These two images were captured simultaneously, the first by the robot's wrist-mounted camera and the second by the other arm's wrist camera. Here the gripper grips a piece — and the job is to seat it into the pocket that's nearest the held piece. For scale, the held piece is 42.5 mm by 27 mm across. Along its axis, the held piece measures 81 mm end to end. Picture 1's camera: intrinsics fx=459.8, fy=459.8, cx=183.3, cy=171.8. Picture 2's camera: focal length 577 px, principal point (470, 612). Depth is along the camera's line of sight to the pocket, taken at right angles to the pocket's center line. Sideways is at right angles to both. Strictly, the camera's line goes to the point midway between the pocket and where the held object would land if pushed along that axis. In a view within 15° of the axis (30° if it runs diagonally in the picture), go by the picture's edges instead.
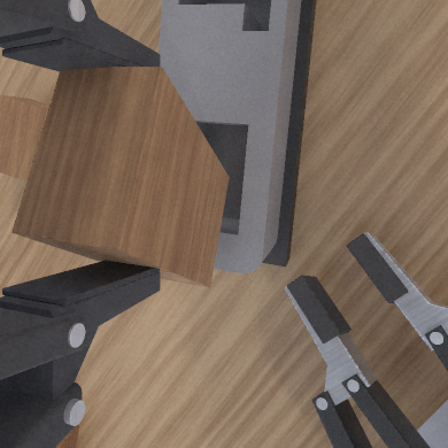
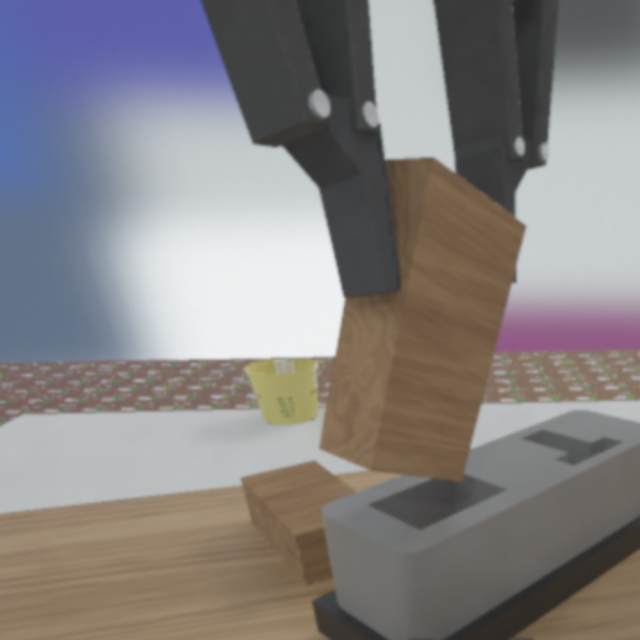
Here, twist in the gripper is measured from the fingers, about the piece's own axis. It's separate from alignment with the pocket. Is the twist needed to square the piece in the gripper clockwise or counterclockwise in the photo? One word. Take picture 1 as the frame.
counterclockwise

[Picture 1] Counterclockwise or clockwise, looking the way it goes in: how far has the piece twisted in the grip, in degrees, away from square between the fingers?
clockwise, 6 degrees

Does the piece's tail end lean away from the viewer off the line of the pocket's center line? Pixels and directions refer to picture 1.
no

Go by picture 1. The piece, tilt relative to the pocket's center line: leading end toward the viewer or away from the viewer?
away

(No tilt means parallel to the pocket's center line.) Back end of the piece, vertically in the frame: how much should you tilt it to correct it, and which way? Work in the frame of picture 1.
20°, down

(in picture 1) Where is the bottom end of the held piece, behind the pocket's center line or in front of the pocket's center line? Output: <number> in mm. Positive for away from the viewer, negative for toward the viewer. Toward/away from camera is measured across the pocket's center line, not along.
10.1

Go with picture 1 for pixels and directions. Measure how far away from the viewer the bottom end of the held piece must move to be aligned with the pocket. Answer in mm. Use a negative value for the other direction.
-10.1

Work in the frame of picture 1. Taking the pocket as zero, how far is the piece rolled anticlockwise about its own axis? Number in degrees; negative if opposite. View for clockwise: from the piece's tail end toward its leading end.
1

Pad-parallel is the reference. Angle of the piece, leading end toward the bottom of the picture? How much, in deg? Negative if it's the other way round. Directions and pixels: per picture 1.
19

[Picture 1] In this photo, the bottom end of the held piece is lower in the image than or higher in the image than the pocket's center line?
lower

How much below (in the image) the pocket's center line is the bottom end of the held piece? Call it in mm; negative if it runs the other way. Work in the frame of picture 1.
15.5
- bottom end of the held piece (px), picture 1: (186, 226)
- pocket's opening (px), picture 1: (208, 176)
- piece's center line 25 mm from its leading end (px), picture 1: (166, 210)
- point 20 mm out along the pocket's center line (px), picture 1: (192, 180)
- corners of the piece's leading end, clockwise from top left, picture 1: (164, 170), (229, 177), (210, 288), (142, 275)
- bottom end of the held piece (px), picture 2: (393, 466)
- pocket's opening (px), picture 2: (438, 497)
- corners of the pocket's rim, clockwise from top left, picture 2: (366, 504), (453, 469), (508, 489), (420, 530)
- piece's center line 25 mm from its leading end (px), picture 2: (409, 390)
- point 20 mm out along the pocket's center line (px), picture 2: (436, 444)
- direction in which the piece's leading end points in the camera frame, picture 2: [-0.25, 0.91, 0.33]
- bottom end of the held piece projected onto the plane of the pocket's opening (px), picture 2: (397, 511)
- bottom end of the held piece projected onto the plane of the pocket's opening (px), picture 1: (199, 219)

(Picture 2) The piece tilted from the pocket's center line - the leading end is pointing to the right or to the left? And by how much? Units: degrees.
17° left

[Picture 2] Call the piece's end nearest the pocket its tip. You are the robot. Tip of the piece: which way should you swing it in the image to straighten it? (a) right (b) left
a

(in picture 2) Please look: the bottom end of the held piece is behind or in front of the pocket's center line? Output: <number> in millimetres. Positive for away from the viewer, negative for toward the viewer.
-10.2
